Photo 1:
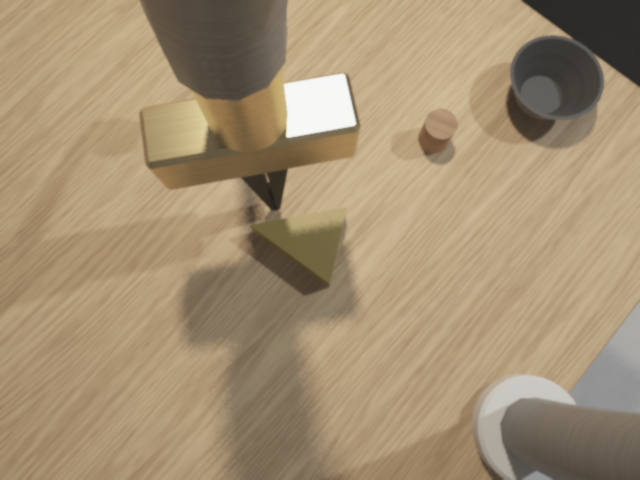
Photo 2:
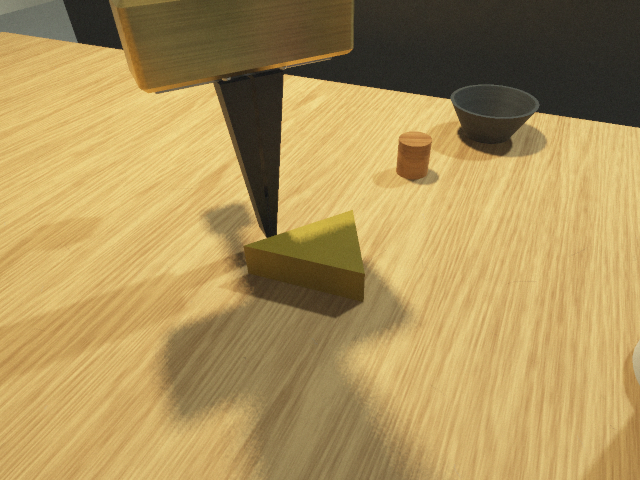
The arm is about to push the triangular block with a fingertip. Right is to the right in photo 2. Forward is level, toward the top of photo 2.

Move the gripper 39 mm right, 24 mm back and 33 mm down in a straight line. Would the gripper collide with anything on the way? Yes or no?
Yes
